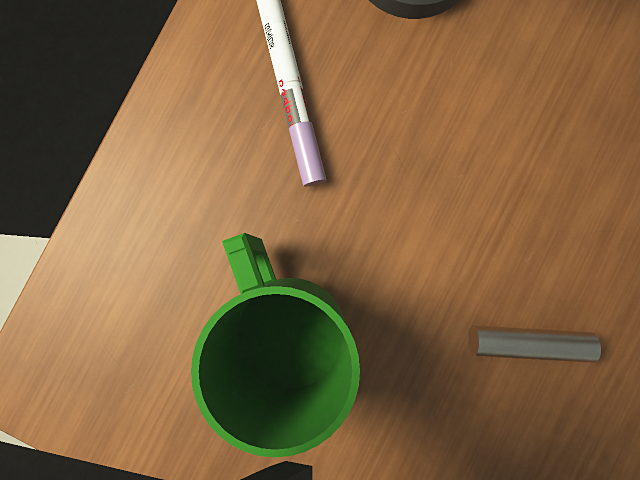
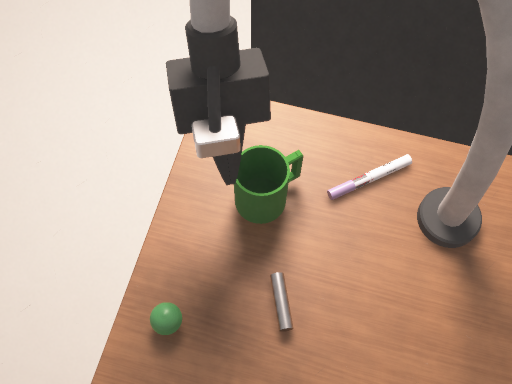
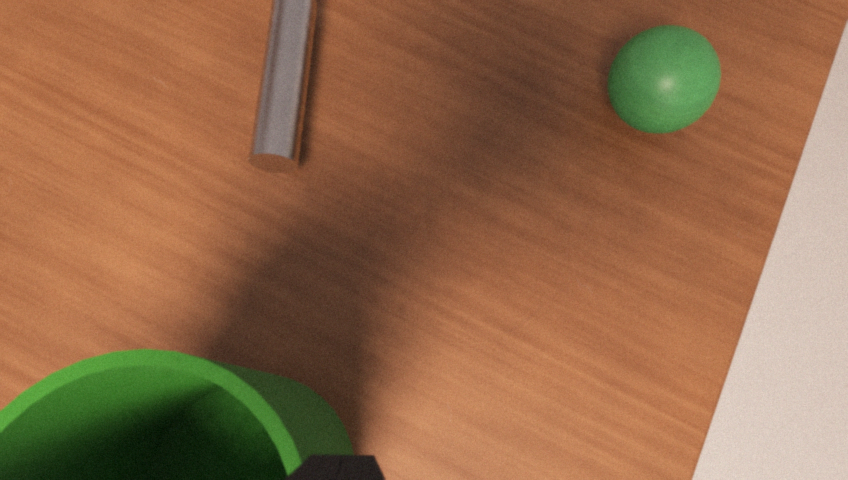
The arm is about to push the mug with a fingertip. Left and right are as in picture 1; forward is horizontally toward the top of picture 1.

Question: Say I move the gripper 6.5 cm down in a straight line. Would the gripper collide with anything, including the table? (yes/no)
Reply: yes
